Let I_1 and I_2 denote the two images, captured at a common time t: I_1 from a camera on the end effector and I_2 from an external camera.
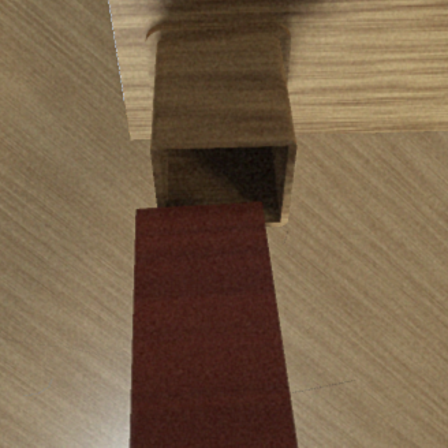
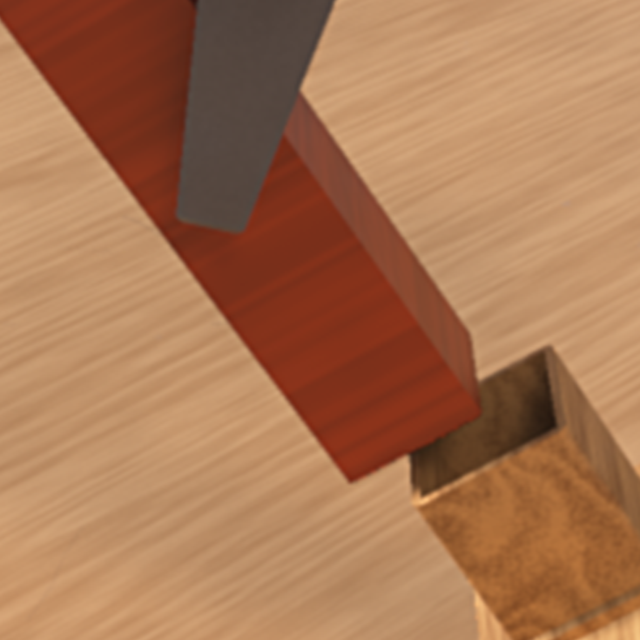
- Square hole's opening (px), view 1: x=223, y=188
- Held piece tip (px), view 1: x=200, y=238
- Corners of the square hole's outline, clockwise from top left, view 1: x=158, y=149, x=288, y=145, x=280, y=222, x=166, y=225
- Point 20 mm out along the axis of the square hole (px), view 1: x=229, y=299
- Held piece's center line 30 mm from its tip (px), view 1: x=211, y=426
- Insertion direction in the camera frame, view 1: [-0.04, -0.71, 0.70]
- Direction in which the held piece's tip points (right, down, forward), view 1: [-0.07, -0.71, 0.70]
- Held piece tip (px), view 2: x=414, y=411
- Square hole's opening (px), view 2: x=484, y=423
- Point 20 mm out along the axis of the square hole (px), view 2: x=403, y=307
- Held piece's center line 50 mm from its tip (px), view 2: x=202, y=119
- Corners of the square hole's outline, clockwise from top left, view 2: x=415, y=420, x=544, y=350, x=557, y=427, x=420, y=499
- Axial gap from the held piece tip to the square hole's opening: 4.3 mm
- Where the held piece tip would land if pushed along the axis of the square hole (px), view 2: x=430, y=435
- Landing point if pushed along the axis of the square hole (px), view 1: x=200, y=217
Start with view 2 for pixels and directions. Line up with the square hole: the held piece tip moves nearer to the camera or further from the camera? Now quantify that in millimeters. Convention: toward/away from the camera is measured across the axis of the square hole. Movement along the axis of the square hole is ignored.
Nearer, 5.9 mm
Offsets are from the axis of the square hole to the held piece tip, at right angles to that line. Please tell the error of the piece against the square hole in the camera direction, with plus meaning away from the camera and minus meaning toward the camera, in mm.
+5.9 mm
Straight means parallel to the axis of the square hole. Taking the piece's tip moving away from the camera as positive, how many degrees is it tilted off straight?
2°
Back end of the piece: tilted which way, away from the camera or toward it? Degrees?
Toward the camera, 2°
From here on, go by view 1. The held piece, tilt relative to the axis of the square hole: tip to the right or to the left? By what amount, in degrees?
Left, 2°
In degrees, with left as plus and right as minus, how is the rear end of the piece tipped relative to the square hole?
-2°
